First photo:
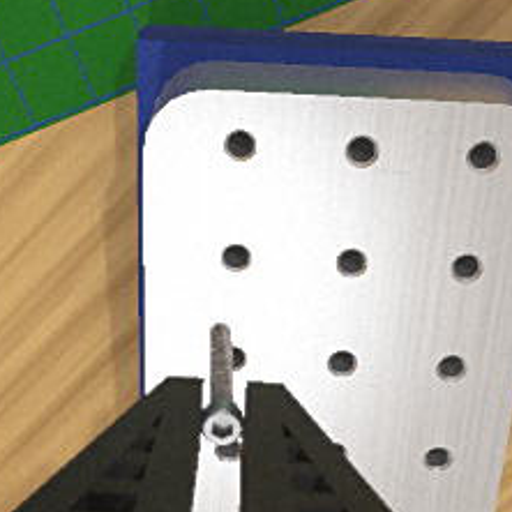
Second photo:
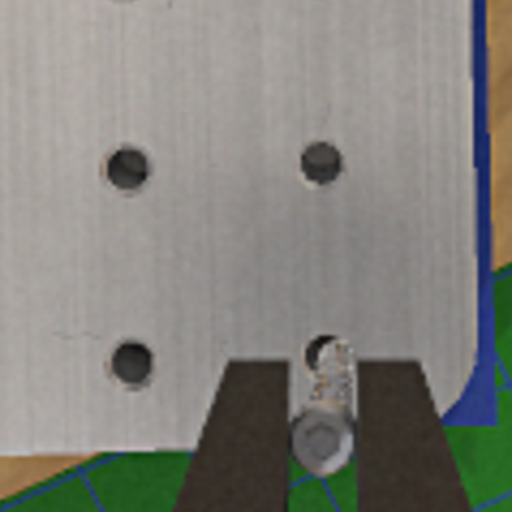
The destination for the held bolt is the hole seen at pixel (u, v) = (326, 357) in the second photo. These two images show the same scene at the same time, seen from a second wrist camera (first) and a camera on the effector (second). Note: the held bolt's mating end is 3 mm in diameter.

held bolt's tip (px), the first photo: (220, 331)
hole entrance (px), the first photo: (240, 146)
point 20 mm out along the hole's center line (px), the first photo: (236, 192)
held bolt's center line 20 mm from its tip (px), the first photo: (221, 411)
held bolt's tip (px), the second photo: (337, 358)
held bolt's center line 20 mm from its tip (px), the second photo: (325, 427)
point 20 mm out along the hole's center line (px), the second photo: (326, 405)
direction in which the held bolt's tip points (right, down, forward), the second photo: [0.00, -0.02, 1.00]
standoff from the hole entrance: 44.2 mm
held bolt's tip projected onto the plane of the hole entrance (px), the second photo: (335, 262)
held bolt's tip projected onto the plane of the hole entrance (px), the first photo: (231, 202)

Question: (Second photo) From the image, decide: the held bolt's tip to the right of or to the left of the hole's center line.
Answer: right

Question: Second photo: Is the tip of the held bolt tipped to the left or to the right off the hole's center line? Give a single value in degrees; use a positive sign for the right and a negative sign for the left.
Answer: 3

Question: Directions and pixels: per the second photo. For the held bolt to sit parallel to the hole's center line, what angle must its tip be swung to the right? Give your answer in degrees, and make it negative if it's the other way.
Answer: -3

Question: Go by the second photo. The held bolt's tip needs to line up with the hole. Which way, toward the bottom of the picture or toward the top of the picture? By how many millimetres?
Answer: down, 9.4 mm
